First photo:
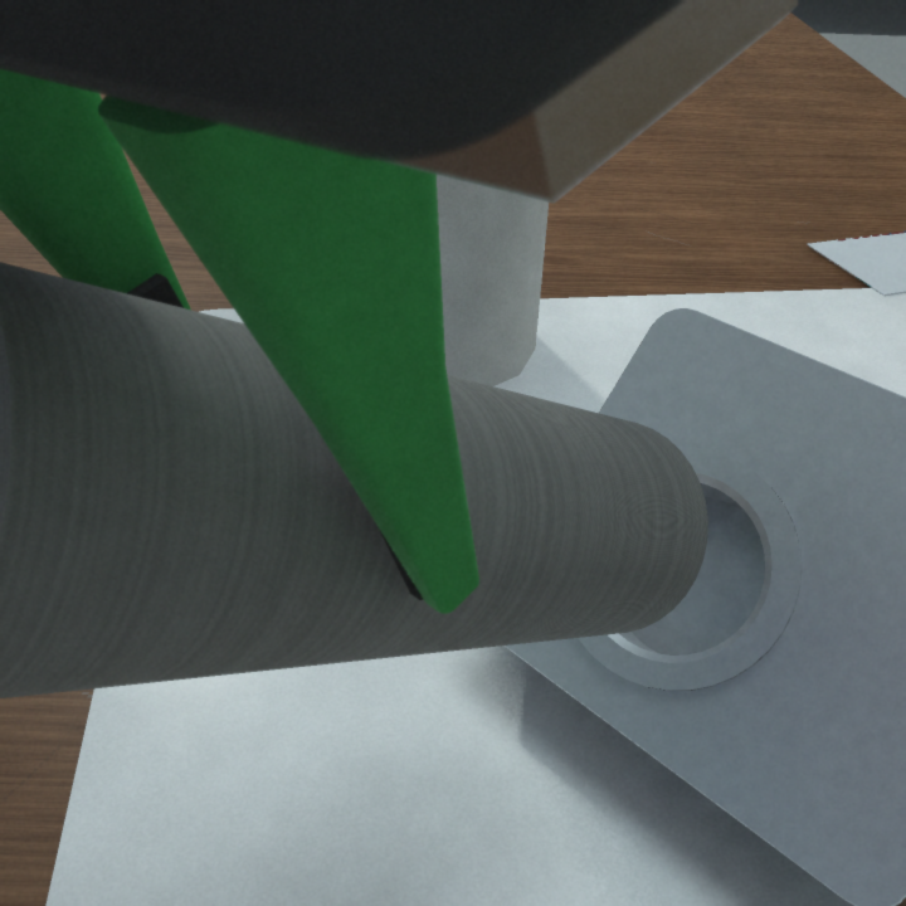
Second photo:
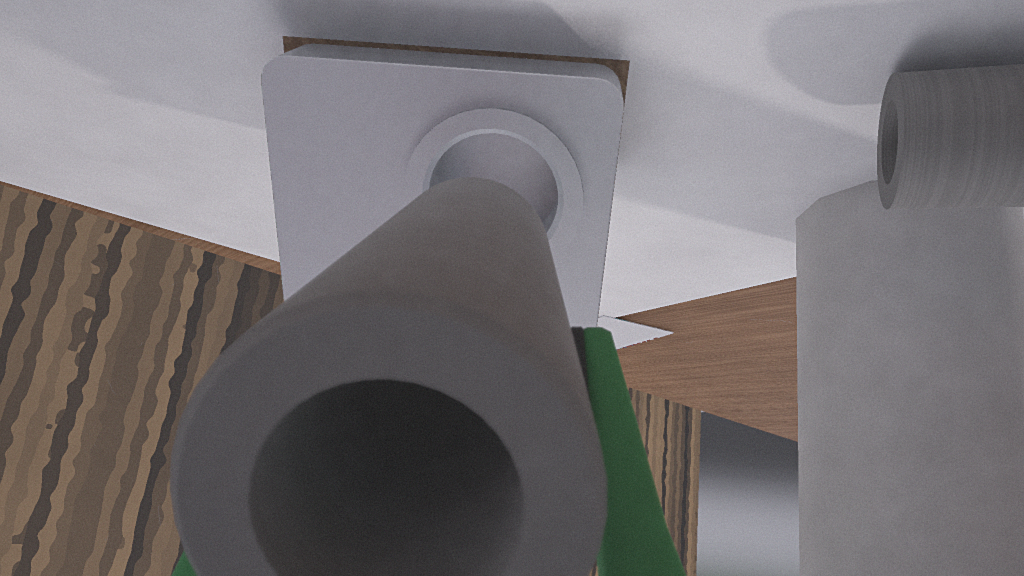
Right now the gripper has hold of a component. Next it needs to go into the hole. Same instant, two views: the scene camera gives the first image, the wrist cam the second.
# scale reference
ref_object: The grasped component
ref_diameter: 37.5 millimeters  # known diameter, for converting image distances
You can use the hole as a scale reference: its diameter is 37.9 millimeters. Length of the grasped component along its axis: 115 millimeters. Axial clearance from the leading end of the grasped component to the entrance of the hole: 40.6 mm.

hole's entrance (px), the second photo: (492, 199)
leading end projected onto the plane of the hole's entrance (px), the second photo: (492, 199)

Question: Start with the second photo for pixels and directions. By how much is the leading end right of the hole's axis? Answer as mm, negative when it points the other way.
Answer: -0.1
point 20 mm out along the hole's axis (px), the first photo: (643, 546)

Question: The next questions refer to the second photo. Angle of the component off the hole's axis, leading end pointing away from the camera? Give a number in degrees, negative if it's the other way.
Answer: 14

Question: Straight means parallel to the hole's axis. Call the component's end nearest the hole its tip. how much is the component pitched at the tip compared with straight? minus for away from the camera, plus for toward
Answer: -14°
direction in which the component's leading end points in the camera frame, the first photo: [0.64, 0.10, 0.77]
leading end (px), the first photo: (607, 525)
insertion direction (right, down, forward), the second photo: [0.10, -0.45, 0.89]
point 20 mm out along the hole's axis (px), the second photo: (483, 225)
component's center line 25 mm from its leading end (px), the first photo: (525, 519)
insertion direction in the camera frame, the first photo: [0.47, 0.27, 0.84]
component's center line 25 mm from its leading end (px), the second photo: (463, 278)
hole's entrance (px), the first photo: (671, 564)
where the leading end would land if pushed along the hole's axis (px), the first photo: (671, 565)
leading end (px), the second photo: (471, 256)

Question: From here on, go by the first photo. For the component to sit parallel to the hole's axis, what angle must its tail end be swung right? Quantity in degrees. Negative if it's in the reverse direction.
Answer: 12

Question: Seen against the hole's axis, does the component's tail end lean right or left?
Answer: left
